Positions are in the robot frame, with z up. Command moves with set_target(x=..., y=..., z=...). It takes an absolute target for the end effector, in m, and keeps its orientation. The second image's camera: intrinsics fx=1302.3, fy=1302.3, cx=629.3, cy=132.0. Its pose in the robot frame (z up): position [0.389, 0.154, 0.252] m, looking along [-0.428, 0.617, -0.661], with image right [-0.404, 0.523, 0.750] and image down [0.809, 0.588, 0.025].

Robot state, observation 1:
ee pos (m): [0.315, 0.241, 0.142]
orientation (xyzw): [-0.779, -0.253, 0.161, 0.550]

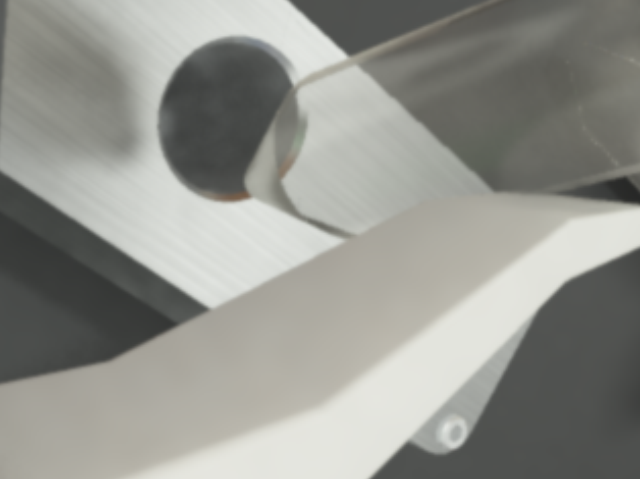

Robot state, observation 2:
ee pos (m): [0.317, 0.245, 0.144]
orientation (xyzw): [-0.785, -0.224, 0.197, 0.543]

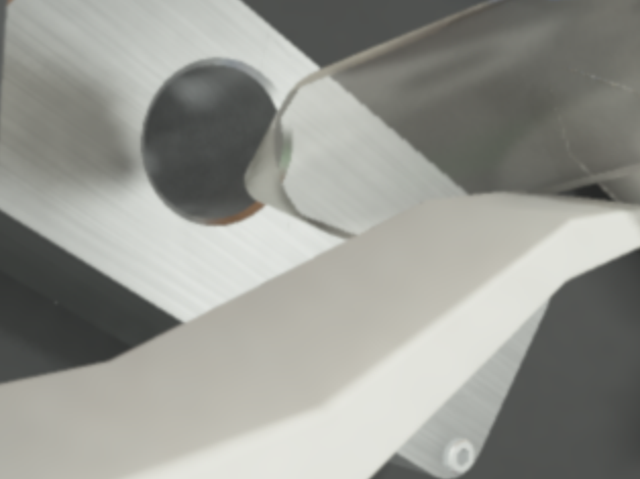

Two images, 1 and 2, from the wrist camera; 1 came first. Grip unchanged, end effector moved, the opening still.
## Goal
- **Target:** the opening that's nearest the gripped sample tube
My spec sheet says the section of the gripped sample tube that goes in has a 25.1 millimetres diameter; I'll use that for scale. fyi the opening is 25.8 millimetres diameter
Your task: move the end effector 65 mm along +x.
set_target(x=0.382, y=0.245, z=0.144)
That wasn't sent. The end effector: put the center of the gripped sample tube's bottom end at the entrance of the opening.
set_target(x=0.310, y=0.246, z=0.124)
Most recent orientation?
[-0.785, -0.224, 0.197, 0.543]
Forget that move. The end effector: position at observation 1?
[0.315, 0.241, 0.142]
